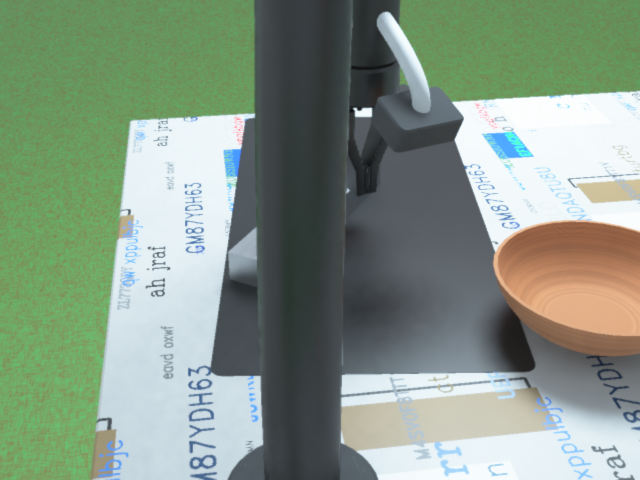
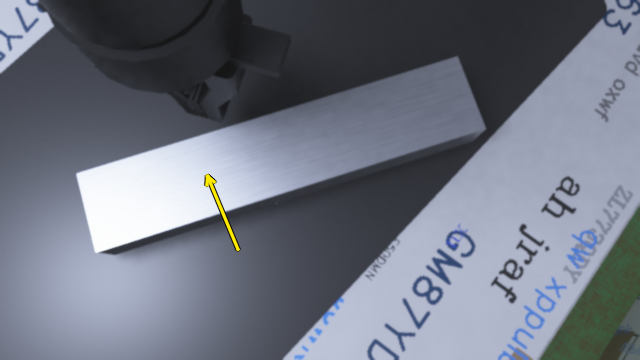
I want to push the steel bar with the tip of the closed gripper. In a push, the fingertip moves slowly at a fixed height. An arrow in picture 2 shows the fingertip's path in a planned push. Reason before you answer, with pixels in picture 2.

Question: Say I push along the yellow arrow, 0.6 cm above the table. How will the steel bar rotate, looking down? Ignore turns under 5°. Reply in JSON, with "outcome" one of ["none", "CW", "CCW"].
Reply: Center of mass: [284, 156]
Path: [238, 249] to [207, 176]
Looking along the push, its line passes 4.3 cm left of the center of mass.
Pushing on the left turns it clockwise.
Answer: {"outcome": "CW"}
